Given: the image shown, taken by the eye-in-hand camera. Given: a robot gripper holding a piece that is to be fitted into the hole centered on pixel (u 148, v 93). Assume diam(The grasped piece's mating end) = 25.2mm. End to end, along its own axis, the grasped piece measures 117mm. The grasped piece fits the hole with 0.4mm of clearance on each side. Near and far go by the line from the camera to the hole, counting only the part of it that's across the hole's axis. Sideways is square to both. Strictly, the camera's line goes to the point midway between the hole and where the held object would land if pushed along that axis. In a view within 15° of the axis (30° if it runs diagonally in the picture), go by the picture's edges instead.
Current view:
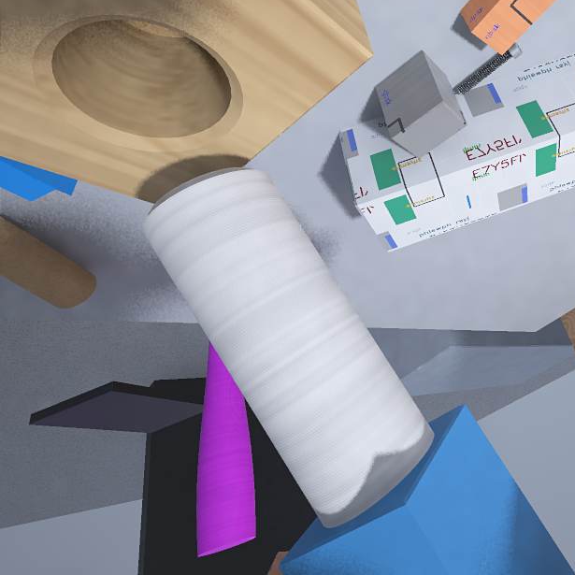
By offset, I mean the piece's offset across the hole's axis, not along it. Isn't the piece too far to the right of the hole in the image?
Yes
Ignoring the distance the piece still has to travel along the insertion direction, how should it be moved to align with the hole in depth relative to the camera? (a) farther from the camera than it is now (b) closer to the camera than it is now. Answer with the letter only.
b
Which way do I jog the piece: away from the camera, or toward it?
toward
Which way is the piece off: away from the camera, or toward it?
away
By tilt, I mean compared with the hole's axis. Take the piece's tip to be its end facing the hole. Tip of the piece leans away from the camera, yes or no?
No
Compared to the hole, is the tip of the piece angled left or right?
Left.
